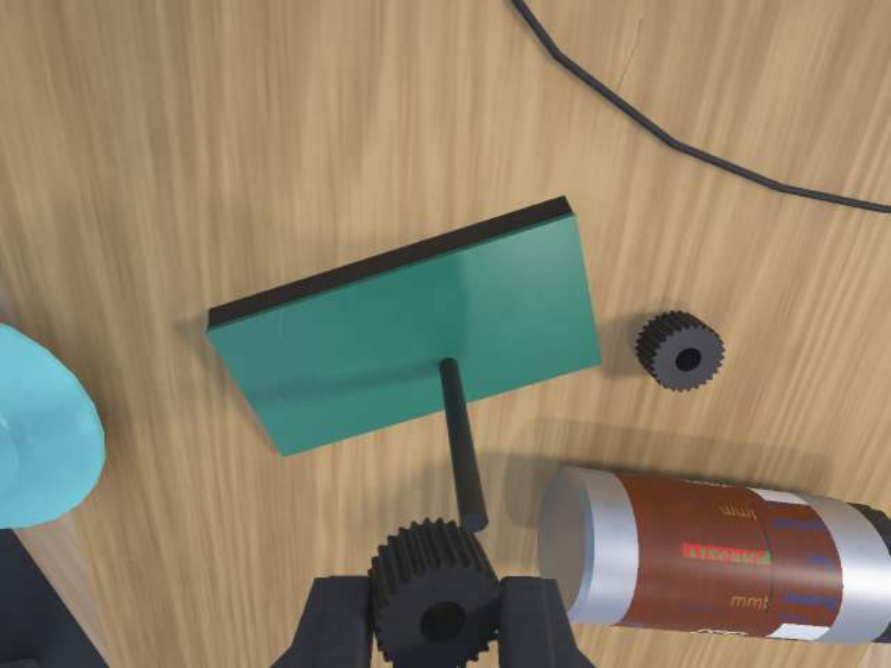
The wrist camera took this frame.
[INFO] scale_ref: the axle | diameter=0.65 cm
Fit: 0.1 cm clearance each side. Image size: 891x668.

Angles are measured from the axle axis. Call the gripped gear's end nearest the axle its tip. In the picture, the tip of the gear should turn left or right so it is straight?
right
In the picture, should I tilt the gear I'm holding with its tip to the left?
No
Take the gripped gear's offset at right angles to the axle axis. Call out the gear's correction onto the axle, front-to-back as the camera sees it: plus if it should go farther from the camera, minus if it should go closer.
+1.4 mm
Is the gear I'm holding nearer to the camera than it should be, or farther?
It's nearer than it should be.
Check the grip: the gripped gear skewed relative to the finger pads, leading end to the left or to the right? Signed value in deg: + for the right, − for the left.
-14
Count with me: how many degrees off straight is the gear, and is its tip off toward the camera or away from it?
14 degrees, away from the camera.
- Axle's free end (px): x=474, y=522
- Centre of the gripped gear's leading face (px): x=426, y=570
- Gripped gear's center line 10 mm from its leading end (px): x=438, y=606
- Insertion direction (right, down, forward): [-0.08, -0.48, 0.87]
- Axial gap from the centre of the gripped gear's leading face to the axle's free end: 11.5 mm
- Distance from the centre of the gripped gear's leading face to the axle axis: 11.1 mm
